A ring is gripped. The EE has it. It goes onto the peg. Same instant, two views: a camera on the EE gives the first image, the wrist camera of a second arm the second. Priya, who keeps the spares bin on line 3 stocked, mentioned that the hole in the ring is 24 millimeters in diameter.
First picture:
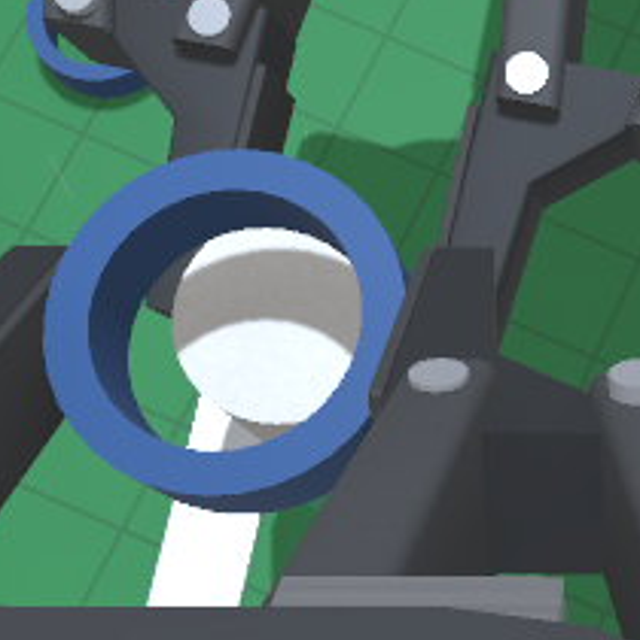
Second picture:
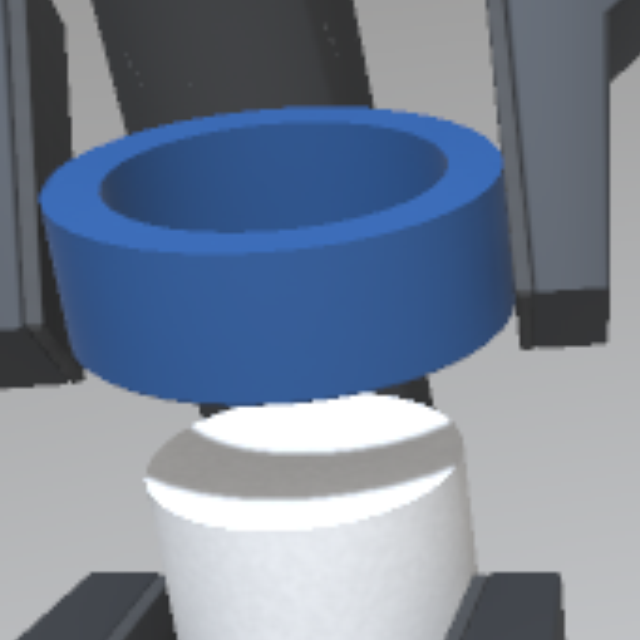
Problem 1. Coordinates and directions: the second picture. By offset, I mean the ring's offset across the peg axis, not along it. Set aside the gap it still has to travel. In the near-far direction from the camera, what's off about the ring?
It's too far from the camera.
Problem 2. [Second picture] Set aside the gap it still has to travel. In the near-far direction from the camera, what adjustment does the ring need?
Move it nearer the camera.
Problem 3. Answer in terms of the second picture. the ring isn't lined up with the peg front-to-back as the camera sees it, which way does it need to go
forward, toward the camera
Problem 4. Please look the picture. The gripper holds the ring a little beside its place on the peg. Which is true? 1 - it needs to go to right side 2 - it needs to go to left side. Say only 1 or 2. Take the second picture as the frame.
2
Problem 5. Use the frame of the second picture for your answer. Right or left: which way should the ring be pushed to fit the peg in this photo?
It should be pushed to the left.
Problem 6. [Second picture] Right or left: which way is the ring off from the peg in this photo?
It's off to the right.
